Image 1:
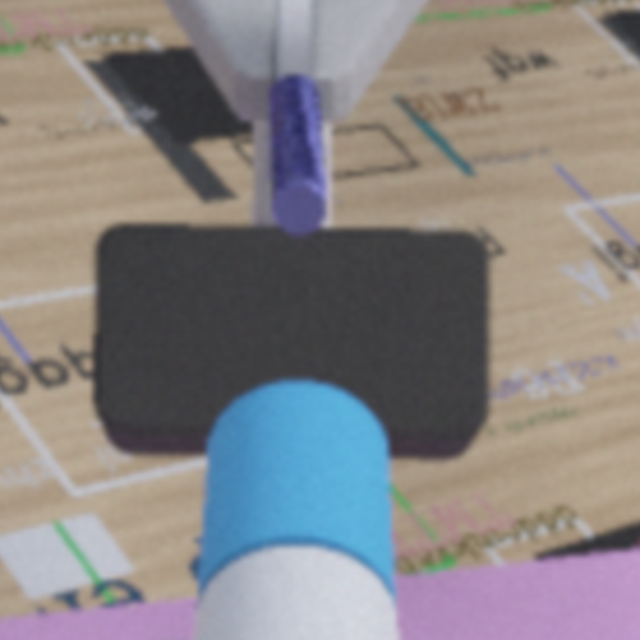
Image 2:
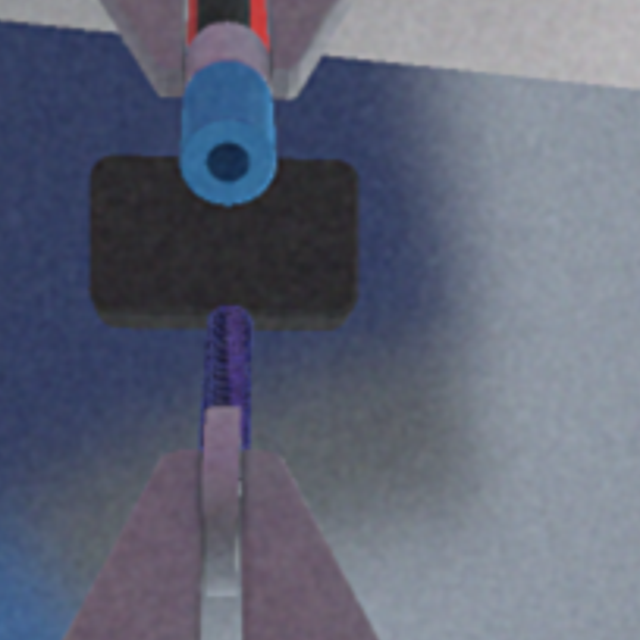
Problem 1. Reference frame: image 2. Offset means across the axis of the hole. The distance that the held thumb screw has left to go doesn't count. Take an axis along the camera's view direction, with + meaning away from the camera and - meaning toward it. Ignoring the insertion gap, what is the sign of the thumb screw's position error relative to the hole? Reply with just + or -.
-
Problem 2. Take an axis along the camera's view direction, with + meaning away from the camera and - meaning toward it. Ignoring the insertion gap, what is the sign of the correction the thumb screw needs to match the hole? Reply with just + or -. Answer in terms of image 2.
+
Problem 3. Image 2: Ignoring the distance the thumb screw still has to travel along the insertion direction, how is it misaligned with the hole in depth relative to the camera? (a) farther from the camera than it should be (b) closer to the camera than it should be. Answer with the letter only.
b
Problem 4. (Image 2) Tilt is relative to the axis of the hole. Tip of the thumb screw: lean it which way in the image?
Left
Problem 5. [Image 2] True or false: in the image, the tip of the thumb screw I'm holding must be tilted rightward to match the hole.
False
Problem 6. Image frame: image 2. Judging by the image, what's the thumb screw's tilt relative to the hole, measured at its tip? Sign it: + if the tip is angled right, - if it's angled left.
2°
